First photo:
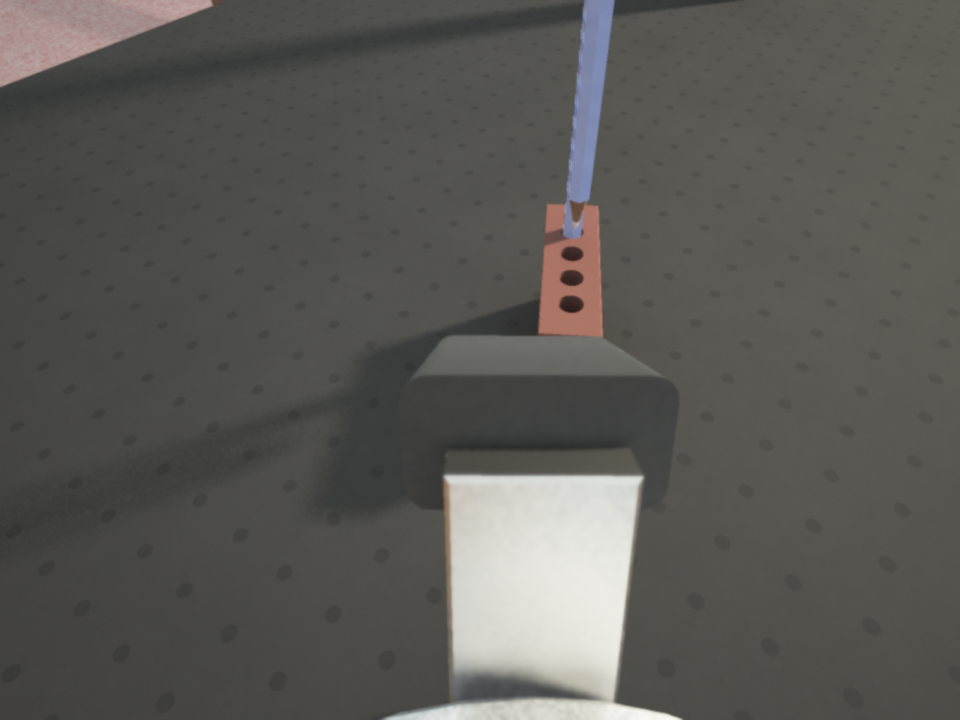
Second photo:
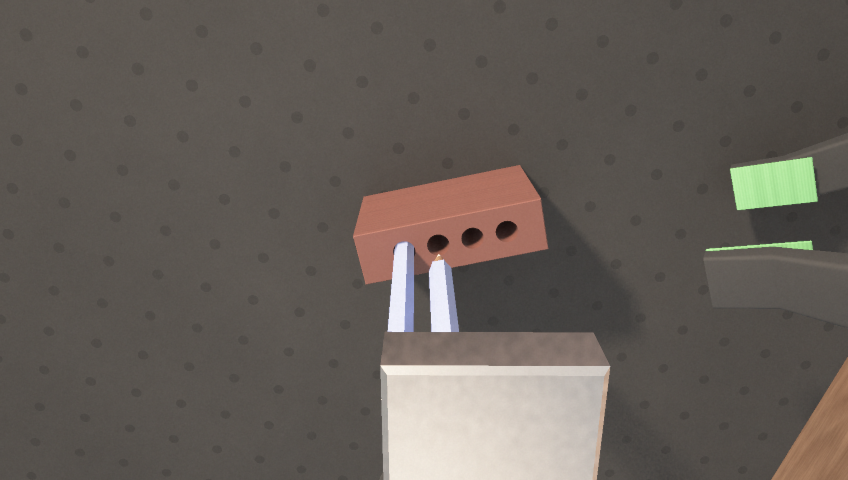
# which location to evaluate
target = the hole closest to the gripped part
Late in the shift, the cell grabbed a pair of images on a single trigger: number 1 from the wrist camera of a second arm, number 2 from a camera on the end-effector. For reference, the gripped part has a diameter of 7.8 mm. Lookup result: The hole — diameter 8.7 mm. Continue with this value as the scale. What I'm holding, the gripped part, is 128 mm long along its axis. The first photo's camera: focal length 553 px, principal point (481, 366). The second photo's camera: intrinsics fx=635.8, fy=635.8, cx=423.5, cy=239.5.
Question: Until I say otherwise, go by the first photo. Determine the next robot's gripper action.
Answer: It's lined up and straight, so slide it straight in.
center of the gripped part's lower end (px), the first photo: (575, 228)
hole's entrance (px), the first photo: (571, 253)
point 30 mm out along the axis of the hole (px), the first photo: (579, 181)
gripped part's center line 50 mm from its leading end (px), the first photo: (591, 83)
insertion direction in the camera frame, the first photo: [0.04, 0.64, 0.77]
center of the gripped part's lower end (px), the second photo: (438, 255)
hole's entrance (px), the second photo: (438, 245)
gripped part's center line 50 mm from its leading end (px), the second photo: (444, 319)
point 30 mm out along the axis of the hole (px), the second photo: (441, 276)
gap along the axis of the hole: 11.3 mm
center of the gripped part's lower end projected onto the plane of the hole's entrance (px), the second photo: (437, 244)
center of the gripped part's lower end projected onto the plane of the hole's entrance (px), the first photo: (572, 253)
